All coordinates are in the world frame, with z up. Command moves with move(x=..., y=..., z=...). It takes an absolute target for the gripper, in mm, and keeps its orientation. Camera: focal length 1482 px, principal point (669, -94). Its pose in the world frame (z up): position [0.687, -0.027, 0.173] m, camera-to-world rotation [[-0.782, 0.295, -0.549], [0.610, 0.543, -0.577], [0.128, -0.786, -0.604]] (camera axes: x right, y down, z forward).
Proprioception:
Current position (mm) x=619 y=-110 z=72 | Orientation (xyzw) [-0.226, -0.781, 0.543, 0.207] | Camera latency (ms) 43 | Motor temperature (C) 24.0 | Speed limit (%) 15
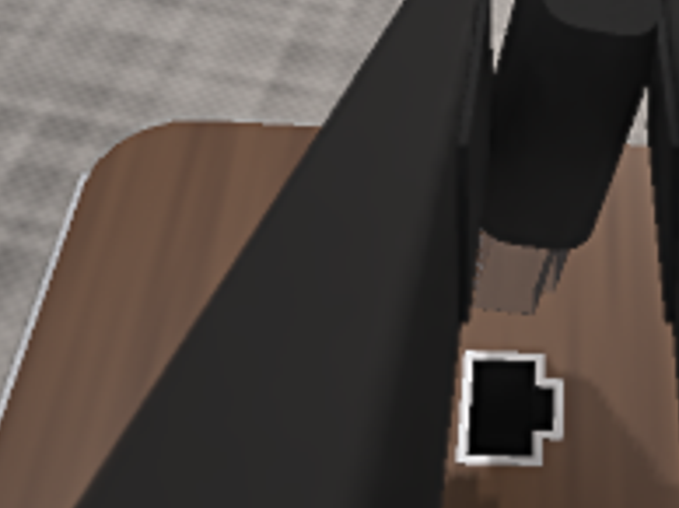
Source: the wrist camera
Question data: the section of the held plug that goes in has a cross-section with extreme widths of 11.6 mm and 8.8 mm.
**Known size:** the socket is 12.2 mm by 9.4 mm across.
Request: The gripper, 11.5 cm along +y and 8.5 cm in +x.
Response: move(x=704, y=5, z=72)

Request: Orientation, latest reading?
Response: [-0.226, -0.781, 0.543, 0.207]

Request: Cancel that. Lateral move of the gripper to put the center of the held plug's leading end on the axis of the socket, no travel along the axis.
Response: move(x=623, y=-103, z=72)
